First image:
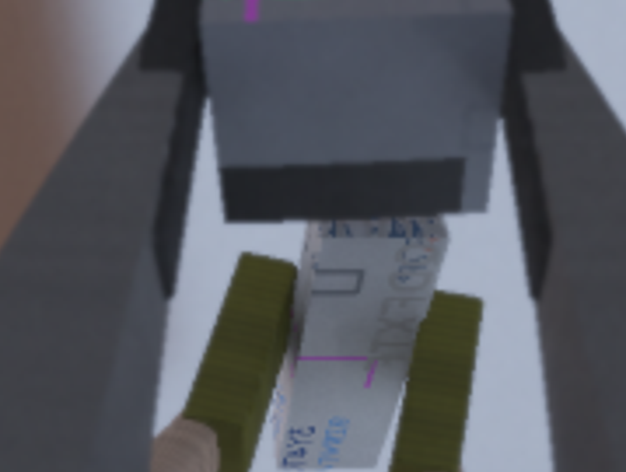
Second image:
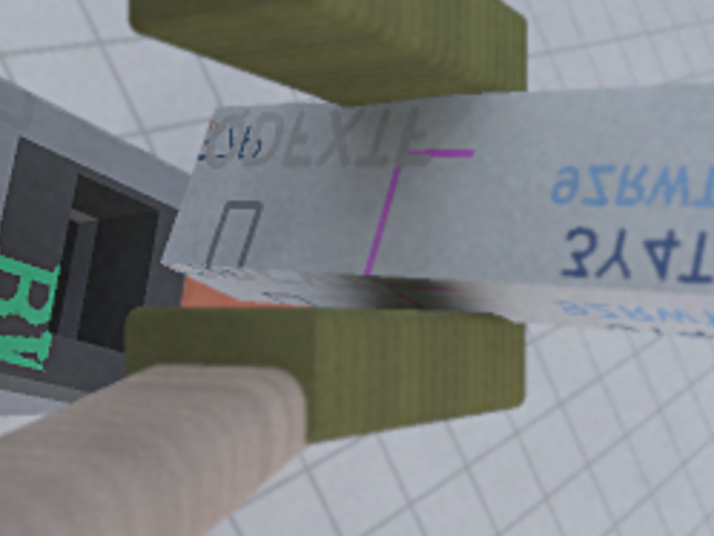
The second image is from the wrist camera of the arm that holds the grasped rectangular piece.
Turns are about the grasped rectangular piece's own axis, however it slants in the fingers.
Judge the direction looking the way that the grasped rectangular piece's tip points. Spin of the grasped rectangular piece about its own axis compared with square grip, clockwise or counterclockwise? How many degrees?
19° clockwise
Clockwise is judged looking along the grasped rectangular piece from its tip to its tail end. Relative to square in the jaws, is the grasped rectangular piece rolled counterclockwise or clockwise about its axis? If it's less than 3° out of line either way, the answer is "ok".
counterclockwise
